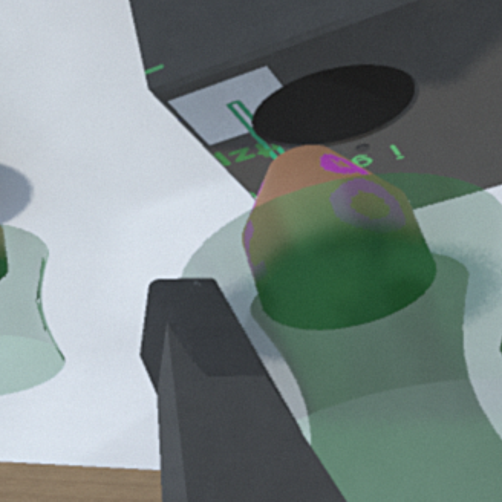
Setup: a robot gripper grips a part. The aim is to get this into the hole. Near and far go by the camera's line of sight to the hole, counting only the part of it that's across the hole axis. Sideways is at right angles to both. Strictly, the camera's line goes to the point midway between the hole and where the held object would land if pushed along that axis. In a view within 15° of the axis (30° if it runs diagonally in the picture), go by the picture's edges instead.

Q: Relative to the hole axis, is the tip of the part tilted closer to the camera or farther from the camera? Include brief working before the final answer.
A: If it were straight, the part would be seen about 63° from end-on
It's seen about 56° from end-on
Its tail end leans 63 - 56 = 7° closer to the camera, so its tip points farther from the camera
Answer: farther

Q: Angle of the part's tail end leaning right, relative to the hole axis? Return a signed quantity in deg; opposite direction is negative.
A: 3

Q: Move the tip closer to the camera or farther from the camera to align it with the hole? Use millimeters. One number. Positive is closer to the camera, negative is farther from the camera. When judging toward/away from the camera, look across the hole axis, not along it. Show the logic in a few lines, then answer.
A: Tip at (302, 165), hole at (333, 108)
Gap along the axis ≈ 12.5 mm
Pushed straight in, it lands at (281, 93)
Its miss has a component of 27.8 px closer to the camera
Scale that way ≈ 3.24 px/mm
Offset = 27.8 / 3.24 = 8.6 mm
Answer: -8.6

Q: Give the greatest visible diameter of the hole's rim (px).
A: 165

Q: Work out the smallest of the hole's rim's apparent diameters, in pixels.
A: 73

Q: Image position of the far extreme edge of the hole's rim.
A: (342, 142)

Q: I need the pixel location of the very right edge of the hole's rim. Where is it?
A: (415, 88)
